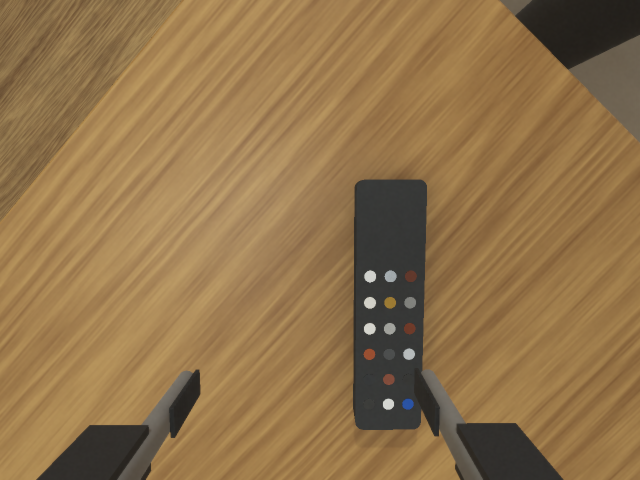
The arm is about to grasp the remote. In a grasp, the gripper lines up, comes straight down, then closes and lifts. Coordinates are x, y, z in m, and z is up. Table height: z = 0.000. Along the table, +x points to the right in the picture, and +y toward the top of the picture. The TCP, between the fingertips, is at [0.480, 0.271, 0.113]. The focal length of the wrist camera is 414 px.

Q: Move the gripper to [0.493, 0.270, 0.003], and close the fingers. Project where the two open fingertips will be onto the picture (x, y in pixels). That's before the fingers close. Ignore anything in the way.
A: [271, 302] and [394, 302]

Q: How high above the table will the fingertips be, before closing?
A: 0.003 m

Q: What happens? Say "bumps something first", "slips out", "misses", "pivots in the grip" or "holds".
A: bumps something first

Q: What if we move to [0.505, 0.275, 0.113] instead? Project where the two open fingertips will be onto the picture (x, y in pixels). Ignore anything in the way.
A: [269, 371] and [482, 370]

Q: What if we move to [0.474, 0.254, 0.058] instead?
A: [220, 363] and [375, 362]

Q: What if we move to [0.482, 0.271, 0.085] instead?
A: [222, 351] and [403, 350]

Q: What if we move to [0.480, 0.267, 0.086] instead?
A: [218, 362] and [399, 361]

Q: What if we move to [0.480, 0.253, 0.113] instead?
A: [202, 427] and [412, 426]

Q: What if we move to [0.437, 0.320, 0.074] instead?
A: [125, 236] and [299, 235]
